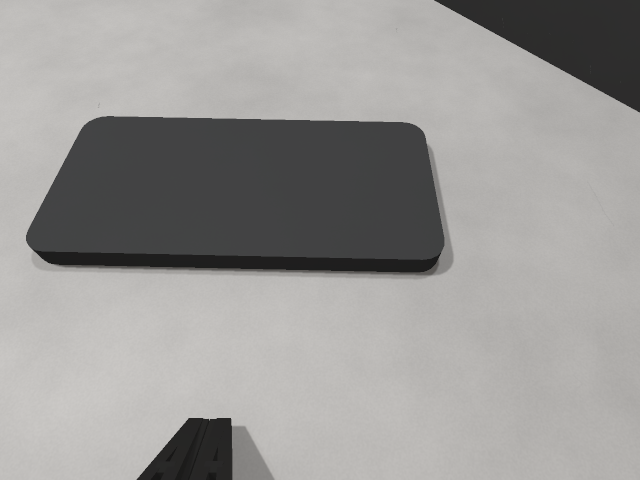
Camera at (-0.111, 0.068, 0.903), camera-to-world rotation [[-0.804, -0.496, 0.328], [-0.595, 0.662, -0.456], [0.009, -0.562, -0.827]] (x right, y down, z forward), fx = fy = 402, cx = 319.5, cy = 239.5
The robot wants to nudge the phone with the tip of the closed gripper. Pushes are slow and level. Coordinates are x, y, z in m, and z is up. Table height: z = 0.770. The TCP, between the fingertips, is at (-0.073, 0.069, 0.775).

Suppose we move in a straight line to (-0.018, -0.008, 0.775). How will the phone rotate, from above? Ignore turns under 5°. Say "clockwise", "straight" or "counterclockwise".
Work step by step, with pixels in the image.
The push goes from (210, 423) to (247, 182).
In the image, it goes mostly up.
The center of mass is at (246, 186).
The push's line passes through the center of mass.
Pushing up, through the center of mass, slides it with almost no turn.
Answer: straight

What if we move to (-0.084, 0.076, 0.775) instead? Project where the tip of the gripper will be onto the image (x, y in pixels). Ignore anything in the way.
(218, 472)

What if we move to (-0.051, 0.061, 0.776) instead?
(177, 355)
